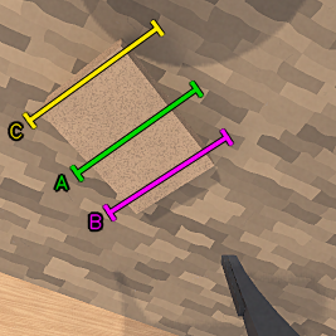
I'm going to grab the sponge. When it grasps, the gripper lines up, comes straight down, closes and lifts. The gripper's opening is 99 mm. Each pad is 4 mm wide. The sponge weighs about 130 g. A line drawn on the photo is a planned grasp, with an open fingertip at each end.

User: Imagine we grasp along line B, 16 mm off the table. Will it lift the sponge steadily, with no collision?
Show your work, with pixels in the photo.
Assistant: Open fingertips: [109, 212] and [226, 137]
Way in: clear.
The fingers overlap it by 11 mm from their tips.
Width at the pads: 63 mm
Once gripped, the pads press on it head-on.
Weight: about 130 g
Center of mass: [129, 129], 43 mm horizontally from the middle of where it's gripped
The pads can hold that.
Answer: Yes.
